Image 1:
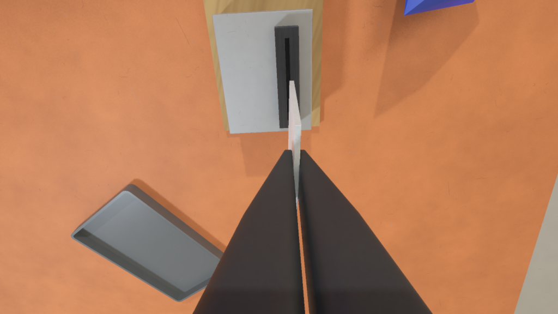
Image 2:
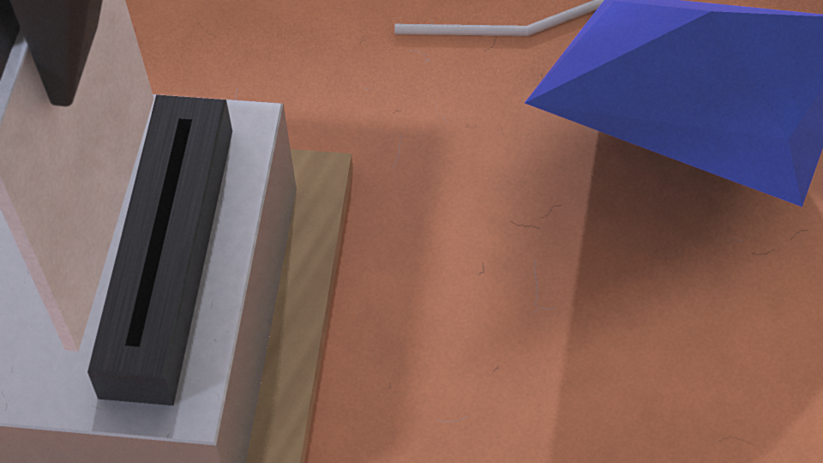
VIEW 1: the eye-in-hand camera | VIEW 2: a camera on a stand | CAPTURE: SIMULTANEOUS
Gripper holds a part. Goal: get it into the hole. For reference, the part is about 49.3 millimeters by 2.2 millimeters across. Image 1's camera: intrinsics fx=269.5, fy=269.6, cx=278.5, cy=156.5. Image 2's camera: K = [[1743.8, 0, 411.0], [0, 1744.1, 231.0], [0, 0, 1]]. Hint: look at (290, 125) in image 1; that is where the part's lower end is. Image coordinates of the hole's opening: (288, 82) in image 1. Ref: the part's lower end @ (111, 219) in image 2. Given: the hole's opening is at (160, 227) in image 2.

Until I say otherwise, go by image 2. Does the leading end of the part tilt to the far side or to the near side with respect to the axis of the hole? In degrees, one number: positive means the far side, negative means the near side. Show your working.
Leading end at (111, 219)
20 mm back along its center line: (86, 149)
If it were straight, that would be at (88, 146)
The difference has a component of 1.9 px to the near side
At about 5.14 px/mm, that's 1.9 / 5.14 = 0.4 mm
Its back end leans asin(0.4 / 20) = 1° that way, so its leading end points to the far side
Final answer: 1
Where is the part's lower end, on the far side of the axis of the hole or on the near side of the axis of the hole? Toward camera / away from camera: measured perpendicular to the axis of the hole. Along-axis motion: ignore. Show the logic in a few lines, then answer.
Image 2: leading end at (111, 219), hole at (160, 227)
Image 1: leading end at (290, 125), hole at (288, 82)
Let g be the gap along the axis, d the offset away from image 2's camera, and s the offset to the right in image 2
s ≈ -7.5 mm
In image 2 it looks 3.4 mm out along the axis: 0.58 g + 0.82 d + 0.02 s = 3.4
In image 1 it looks 22.8 mm out along the axis: 0.25 g - 0.92 d - 0.29 s = 22.8
Solving: g = 27.3 mm, d = -15.0 mm
Final answer: Near side
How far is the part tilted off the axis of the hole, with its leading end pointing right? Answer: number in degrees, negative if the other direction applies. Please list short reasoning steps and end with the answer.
Leading end at (111, 219)
20 mm back along its center line: (86, 149)
If it were straight, that would be at (88, 146)
The difference has a component of 3.1 px left
At about 6.6 px/mm, that's 3.1 / 6.6 = 0.5 mm
Its back end leans asin(0.5 / 20) = 1° that way, so its leading end points right
Final answer: 1
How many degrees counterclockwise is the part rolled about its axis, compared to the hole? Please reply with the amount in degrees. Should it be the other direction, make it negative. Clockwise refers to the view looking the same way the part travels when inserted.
-3
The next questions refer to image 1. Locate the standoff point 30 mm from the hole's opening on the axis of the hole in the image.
(290, 97)
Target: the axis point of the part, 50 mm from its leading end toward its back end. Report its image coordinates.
(295, 178)
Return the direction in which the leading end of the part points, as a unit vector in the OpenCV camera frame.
[0.00, -0.52, 0.86]
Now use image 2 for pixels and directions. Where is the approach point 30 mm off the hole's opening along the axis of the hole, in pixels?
(132, 128)
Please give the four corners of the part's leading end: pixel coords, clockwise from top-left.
(142, 98), (154, 99), (78, 352), (65, 350)
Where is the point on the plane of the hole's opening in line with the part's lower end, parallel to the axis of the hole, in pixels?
(139, 306)
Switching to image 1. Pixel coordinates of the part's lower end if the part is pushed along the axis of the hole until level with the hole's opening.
(288, 108)
